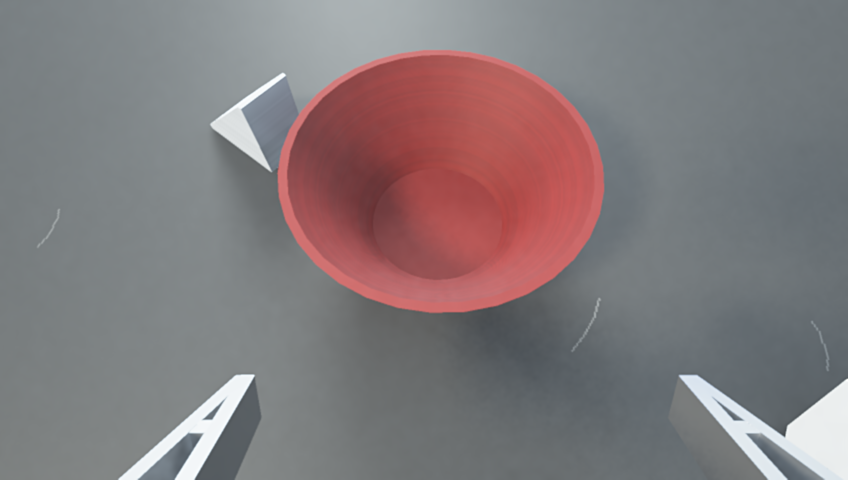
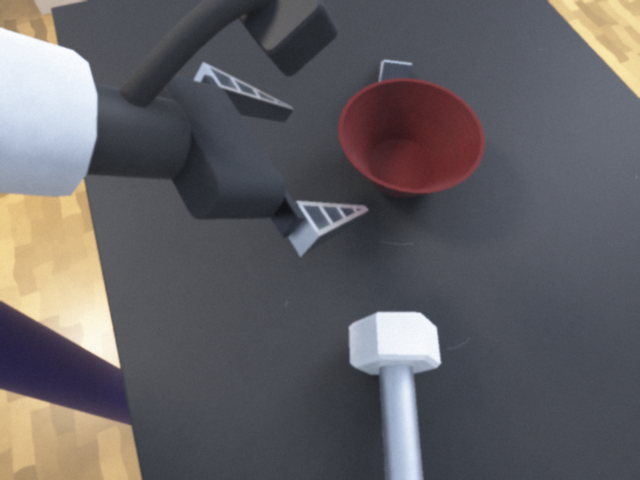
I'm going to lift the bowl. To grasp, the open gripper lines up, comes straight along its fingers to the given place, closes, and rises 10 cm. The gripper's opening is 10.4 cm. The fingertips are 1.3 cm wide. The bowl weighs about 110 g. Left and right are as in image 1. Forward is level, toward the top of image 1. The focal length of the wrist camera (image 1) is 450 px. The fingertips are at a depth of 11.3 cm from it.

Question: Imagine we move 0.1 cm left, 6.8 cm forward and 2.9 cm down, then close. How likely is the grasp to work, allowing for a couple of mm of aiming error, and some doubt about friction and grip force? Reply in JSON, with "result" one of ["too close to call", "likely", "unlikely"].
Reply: {"result": "unlikely"}

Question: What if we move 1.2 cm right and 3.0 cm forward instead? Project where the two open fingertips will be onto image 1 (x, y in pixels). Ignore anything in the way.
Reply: [319, 284] and [687, 284]
